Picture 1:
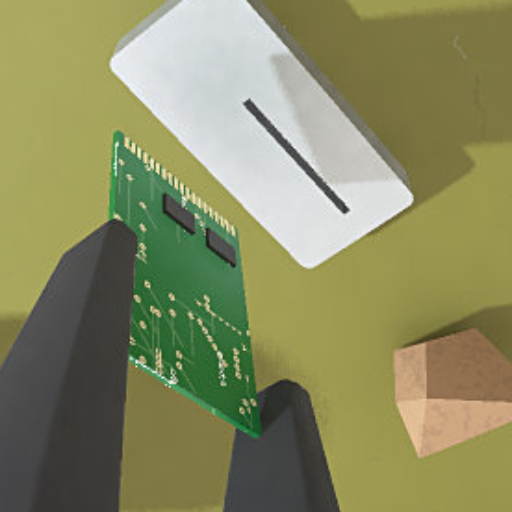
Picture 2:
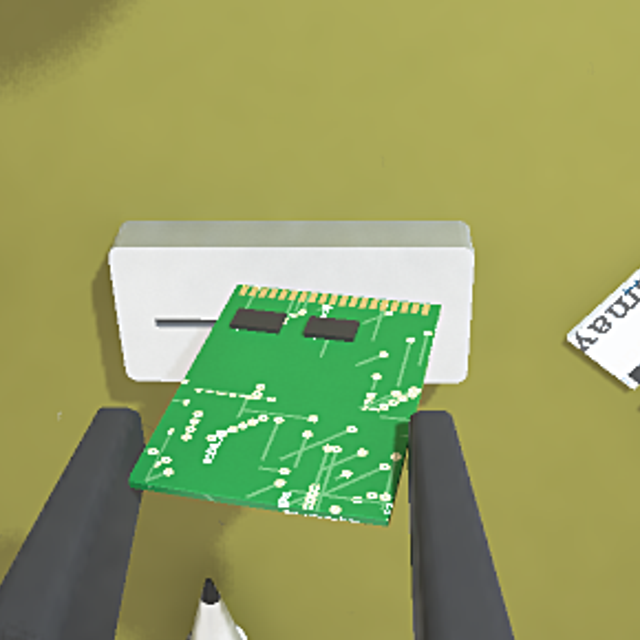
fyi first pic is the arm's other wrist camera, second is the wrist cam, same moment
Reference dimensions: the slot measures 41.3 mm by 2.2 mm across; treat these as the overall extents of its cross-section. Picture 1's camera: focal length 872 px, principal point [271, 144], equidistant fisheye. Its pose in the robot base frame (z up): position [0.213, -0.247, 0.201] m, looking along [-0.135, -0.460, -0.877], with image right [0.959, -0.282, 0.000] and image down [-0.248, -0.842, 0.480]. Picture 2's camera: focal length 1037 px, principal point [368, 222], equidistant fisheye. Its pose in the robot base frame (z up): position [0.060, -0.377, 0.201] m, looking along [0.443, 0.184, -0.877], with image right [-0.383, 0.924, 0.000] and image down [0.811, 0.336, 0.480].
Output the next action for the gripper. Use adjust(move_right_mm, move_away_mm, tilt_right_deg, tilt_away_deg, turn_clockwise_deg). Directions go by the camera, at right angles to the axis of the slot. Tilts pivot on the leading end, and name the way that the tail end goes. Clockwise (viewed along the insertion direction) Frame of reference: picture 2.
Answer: adjust(-18.2, 21.9, 11, -1, 0)
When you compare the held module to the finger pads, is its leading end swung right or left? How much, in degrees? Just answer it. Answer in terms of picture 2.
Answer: Right, 11 deg
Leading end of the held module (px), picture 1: [178, 183]
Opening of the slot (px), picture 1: [298, 159]
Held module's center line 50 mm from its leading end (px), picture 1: [185, 353]
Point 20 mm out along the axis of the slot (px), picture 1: [300, 201]
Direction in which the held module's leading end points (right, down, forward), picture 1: [-0.11, -0.60, 0.79]
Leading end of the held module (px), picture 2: [337, 297]
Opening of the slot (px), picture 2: [246, 323]
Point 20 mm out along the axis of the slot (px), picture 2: [236, 378]
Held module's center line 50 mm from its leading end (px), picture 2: [270, 463]
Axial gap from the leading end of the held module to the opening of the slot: 18.9 mm
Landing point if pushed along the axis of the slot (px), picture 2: [339, 249]
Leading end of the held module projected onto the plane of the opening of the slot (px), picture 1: [185, 143]
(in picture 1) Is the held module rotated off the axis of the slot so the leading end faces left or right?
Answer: Left
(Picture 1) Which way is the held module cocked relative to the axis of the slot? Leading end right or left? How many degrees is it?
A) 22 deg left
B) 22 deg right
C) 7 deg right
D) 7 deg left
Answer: D
